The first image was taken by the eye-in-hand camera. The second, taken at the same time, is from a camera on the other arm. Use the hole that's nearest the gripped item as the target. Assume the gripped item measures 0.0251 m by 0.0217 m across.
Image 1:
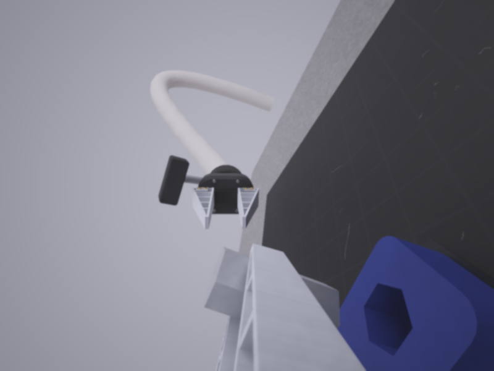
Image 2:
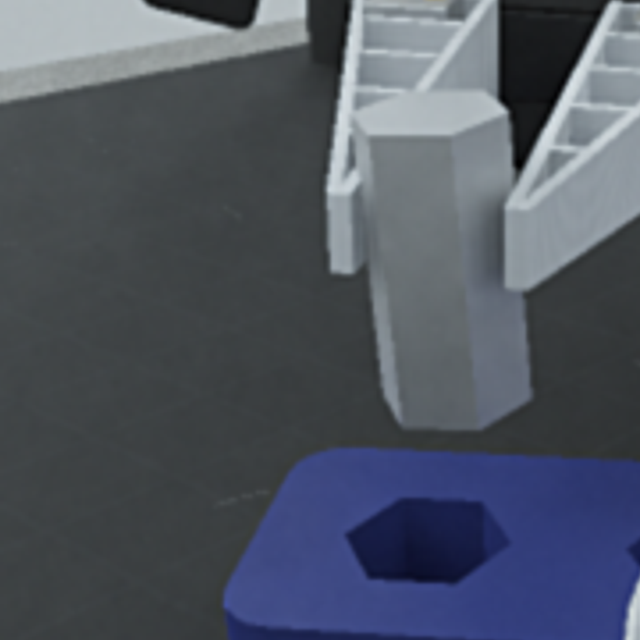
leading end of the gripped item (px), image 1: (324, 313)
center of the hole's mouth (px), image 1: (384, 315)
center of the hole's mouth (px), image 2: (427, 538)
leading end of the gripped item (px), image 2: (457, 396)
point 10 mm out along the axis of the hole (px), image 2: (424, 488)
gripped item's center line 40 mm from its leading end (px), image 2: (433, 168)
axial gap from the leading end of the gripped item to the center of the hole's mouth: 27 mm
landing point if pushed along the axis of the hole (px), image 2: (463, 533)
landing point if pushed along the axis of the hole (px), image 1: (380, 330)
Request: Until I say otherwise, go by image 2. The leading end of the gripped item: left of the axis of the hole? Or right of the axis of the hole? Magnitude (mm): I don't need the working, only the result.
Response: right, 6 mm
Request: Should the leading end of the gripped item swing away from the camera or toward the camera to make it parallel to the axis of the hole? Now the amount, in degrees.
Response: 0°
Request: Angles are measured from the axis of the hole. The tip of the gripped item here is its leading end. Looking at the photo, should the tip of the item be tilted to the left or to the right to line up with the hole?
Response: To the left.
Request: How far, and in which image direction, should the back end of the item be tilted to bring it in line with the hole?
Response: 3° to the right
